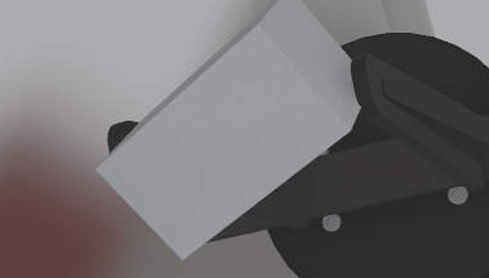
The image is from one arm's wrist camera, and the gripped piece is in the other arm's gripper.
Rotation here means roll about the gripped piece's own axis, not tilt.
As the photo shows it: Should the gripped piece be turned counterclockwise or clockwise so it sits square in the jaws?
clockwise
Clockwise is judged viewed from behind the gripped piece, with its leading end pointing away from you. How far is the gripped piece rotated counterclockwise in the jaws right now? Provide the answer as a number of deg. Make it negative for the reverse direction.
-23.3
